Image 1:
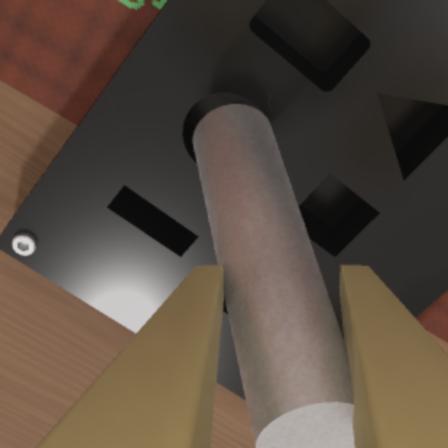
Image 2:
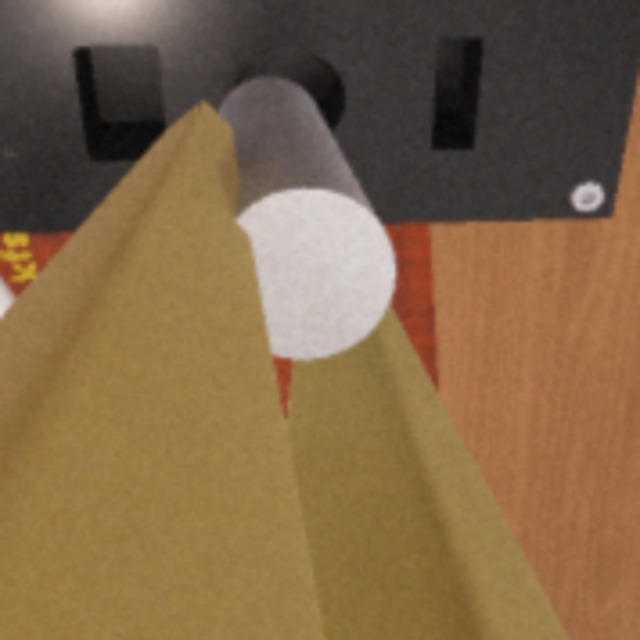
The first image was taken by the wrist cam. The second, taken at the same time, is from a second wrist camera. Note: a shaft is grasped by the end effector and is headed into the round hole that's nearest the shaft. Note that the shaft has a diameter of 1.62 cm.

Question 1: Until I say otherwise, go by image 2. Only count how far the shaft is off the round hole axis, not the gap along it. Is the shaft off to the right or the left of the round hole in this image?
The left
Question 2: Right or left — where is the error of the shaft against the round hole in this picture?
Left
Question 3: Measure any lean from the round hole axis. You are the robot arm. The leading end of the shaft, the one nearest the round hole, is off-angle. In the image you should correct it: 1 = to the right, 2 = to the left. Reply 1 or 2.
1
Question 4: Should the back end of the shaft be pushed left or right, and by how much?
Left, 3°
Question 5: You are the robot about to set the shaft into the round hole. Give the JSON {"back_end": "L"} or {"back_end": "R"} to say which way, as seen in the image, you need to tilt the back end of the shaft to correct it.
{"back_end": "L"}
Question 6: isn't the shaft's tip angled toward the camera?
no
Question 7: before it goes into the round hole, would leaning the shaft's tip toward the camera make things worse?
no
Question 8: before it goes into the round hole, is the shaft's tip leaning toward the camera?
no
